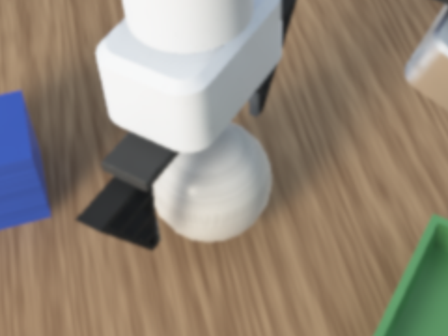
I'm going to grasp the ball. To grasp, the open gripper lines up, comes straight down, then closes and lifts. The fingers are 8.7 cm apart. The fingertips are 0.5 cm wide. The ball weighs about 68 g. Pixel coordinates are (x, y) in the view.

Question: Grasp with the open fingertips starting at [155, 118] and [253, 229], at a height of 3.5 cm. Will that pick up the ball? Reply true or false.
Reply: true
